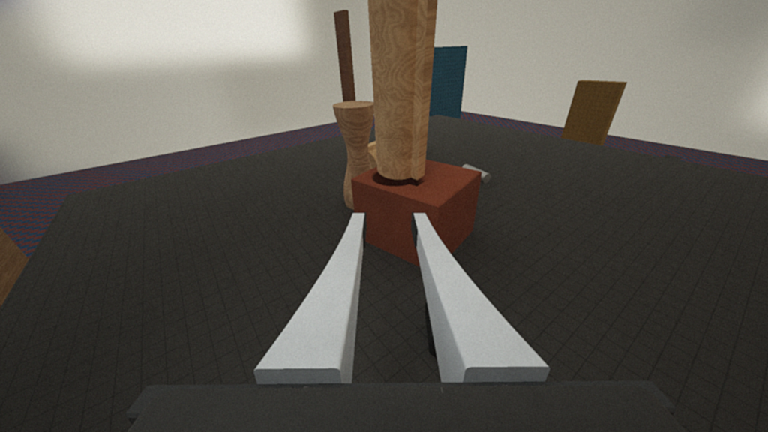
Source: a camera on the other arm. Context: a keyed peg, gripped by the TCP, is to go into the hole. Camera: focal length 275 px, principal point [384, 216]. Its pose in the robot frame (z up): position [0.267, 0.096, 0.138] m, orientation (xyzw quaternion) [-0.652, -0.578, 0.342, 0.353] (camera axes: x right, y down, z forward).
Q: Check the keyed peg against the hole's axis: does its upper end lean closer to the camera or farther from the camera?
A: Closer

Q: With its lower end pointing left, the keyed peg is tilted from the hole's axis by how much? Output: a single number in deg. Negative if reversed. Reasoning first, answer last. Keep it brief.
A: Lower end at [398, 167]
50 mm back along its center line: [398, 116]
If it were straight, that would be at [397, 112]
The difference has a component of 0.6 px right
At about 1.18 px/mm, that's 0.6 / 1.18 = 0.5 mm
Its upper end leans asin(0.5 / 50) = 1° that way, so its lower end points left
Answer: 1

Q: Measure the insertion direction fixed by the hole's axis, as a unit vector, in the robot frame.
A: [0.00, 0.00, -1.00]

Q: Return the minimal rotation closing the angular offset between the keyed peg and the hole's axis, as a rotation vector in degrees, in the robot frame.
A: [-1, -11, 0]

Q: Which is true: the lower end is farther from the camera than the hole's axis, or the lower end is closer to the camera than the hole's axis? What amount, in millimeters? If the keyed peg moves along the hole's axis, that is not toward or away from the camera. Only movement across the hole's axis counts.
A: Can't tell exactly from this view: probably between 3.0 mm closer and 8.0 mm farther. A closer look or another angle would help.

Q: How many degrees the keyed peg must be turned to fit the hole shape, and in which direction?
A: 4° counterclockwise

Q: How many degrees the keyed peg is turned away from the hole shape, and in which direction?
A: 4° clockwise

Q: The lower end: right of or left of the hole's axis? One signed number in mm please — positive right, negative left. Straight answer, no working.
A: 2.9

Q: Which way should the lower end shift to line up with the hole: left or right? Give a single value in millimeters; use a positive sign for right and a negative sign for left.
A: -2.9

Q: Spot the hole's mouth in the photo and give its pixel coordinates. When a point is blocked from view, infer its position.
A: [395, 176]

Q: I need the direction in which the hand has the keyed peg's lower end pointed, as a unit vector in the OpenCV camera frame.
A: [0.03, 0.74, 0.67]

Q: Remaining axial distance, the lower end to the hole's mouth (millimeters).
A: 6.1 mm

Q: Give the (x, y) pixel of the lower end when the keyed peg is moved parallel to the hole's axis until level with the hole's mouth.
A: [398, 173]
